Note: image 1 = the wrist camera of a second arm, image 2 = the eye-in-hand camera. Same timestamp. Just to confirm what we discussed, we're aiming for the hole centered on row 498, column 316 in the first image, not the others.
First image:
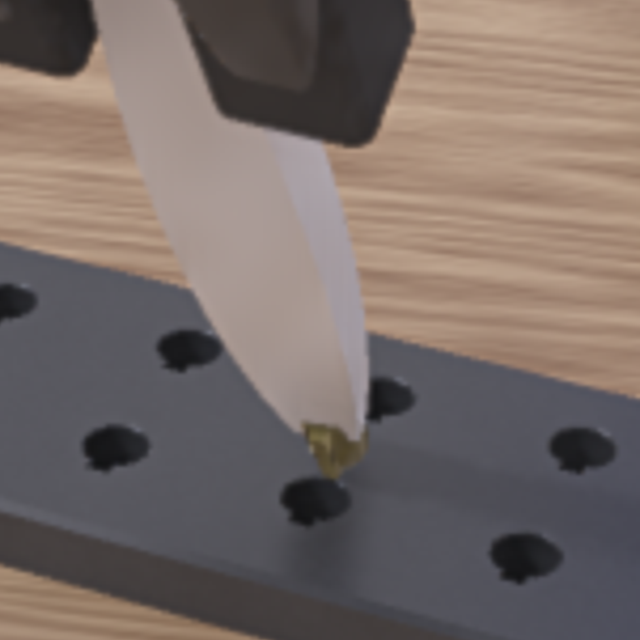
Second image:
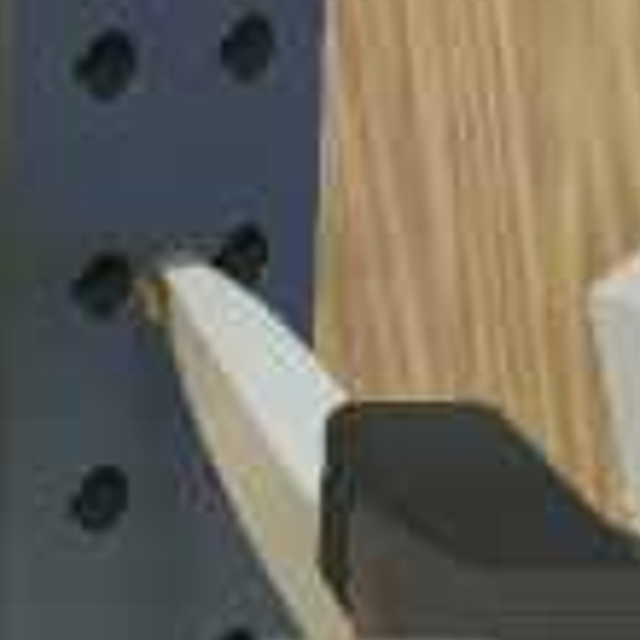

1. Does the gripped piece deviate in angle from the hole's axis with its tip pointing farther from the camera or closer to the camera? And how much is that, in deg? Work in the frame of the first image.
Farther, 32°

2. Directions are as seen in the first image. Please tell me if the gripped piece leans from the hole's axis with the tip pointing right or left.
Right

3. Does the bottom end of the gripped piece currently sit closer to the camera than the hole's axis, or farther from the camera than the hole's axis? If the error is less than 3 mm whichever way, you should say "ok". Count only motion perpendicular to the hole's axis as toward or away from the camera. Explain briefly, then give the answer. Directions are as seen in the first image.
The first image: tip at [340, 442], hole at [316, 498]
The second image: tip at [174, 280], hole at [107, 286]
Let g be the gap along the axis, d the offset away from the first image's camera, and s the offset to the right in the first image
s ≈ 1.7 mm
In the first image it looks 4.4 mm out along the axis: 0.79 g + 0.61 d = 4.4
In the second image it looks -2.1 mm across the axis (down is positive): -0.67 d + 0.74 s = -2.1
Solving: g = 1.7 mm, d = 5.0 mm
So: Farther

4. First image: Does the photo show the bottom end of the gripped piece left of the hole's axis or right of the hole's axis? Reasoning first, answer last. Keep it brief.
Tip at [340, 442], hole at [316, 498]
Gap along the axis ≈ 1.8 mm
Pushed straight in, it lands at [339, 460]
Its miss has a component of 21.4 px right
Scale that way ≈ 12.74 px/mm
Offset = 21.4 / 12.74 = 1.7 mm
So: Right
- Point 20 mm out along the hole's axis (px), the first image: [325, 278]
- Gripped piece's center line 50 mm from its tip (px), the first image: [219, 129]
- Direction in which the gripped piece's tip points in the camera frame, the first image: [0.18, 0.24, 0.95]
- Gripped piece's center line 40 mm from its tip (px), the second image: [304, 480]
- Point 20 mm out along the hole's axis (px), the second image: [305, 353]
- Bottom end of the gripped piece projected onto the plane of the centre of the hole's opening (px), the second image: [158, 275]

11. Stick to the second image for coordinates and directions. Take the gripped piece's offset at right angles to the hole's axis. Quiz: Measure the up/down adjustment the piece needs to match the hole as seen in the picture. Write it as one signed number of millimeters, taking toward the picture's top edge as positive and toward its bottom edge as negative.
-2.1 mm

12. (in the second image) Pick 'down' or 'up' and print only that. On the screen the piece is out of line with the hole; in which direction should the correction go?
down
